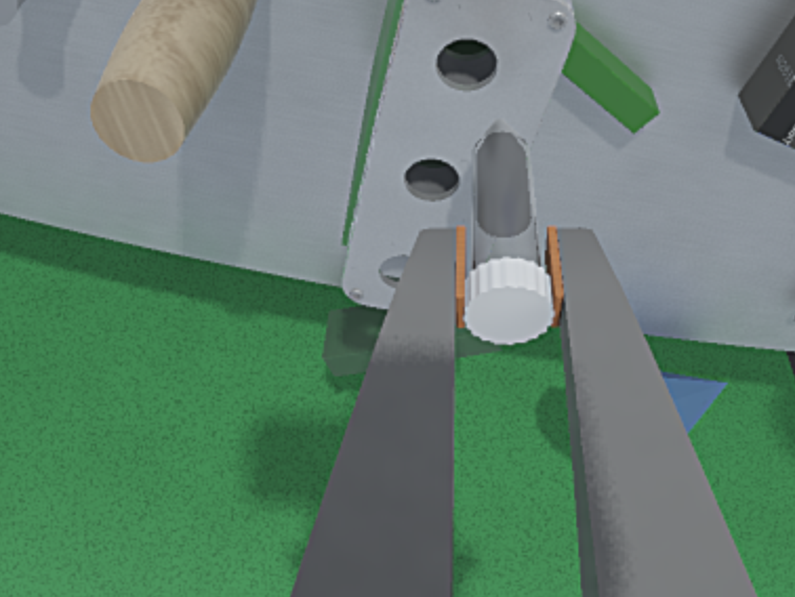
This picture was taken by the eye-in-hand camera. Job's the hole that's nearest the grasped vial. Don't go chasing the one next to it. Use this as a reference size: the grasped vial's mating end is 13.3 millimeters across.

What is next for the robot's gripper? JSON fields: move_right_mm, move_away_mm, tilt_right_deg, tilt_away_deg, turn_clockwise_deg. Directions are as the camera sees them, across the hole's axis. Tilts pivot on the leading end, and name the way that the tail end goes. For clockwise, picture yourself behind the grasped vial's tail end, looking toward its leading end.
{"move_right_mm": -7.5, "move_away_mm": -9.2, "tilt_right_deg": 0, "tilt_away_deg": 0, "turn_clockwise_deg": 0}
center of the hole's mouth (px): (466, 65)
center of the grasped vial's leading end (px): (499, 124)
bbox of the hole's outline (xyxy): [435, 38, 497, 90]
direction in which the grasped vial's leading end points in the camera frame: [0.00, -0.60, 0.80]
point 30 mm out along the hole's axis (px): (466, 140)
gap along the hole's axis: 11.9 mm
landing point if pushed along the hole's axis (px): (498, 95)
